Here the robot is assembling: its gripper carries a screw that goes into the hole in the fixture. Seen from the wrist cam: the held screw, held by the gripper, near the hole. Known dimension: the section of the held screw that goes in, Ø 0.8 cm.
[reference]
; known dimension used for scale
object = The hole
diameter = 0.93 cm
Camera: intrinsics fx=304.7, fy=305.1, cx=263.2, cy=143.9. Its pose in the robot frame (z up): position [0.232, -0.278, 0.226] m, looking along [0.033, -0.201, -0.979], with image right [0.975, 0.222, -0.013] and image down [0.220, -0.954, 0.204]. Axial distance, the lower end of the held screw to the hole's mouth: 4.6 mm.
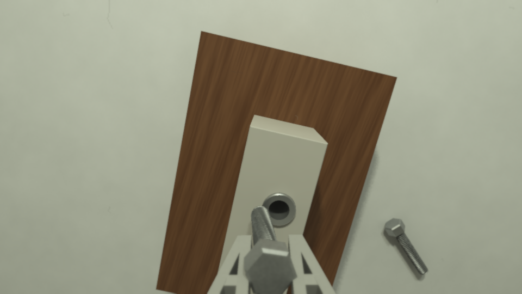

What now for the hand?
Tilt the screw's back end 5° left and 7° to the far side, pivoting on its tip. Shift the screw 8.1 mm right. Then push it straight in.
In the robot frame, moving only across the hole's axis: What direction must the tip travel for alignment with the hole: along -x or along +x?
+x
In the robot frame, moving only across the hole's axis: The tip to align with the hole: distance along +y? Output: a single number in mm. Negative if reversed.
1.8
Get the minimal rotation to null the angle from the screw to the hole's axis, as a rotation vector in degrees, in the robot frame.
[8, -3, 0]
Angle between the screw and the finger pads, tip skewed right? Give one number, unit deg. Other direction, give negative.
-5
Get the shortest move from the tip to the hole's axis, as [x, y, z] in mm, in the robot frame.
[7.9, 1.8, 0.0]
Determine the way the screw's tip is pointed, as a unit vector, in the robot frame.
[-0.05, -0.14, -0.99]
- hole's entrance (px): [278, 210]
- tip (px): [260, 214]
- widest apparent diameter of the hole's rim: 21 px
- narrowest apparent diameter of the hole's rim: 20 px
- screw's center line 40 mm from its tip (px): [268, 257]
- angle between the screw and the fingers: 26°
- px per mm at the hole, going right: 2.3
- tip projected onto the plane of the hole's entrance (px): [260, 210]
